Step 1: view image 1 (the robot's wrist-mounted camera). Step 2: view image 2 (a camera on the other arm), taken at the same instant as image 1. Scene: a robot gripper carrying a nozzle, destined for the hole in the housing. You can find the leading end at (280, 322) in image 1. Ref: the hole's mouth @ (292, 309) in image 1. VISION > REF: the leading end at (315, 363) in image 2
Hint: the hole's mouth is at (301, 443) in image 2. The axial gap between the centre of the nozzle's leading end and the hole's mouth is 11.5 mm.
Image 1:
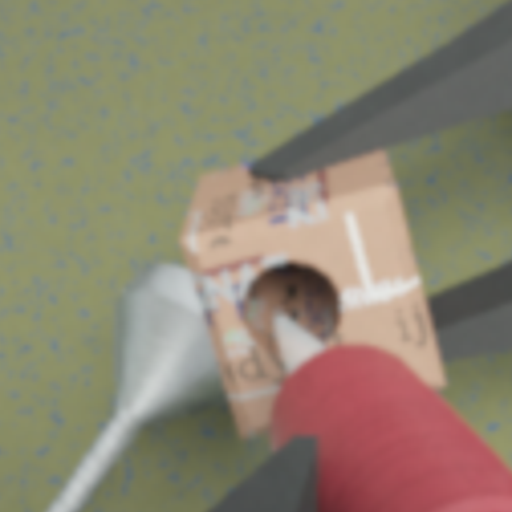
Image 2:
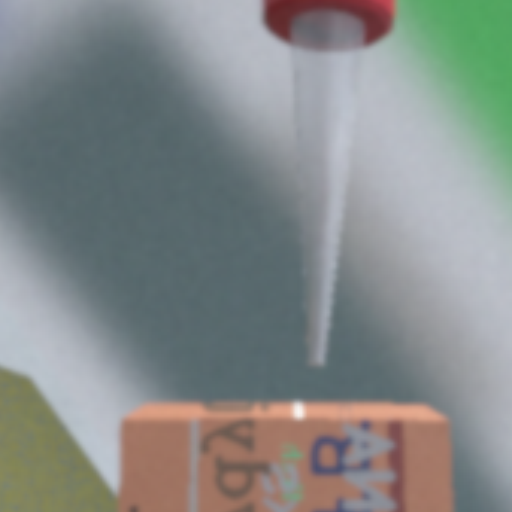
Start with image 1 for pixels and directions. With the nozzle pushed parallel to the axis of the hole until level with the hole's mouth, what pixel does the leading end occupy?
(281, 300)
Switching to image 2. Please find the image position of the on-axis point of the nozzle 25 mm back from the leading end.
(322, 186)
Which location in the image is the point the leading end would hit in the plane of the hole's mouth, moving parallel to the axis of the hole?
(316, 445)
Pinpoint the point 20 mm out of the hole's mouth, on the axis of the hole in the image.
(300, 301)
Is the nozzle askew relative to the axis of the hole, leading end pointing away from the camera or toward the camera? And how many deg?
11 degrees away
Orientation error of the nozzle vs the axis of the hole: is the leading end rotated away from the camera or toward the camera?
Away
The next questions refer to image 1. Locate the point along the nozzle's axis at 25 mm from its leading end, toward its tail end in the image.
(309, 364)
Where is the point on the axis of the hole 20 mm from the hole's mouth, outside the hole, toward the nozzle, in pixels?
(291, 351)
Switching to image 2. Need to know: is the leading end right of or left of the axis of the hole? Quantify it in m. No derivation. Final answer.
0.0019 m right
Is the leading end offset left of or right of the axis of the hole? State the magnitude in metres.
0.0019 m right
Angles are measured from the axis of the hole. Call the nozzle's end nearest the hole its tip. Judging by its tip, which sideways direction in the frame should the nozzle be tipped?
Right
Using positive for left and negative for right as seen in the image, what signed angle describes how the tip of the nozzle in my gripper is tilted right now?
3°
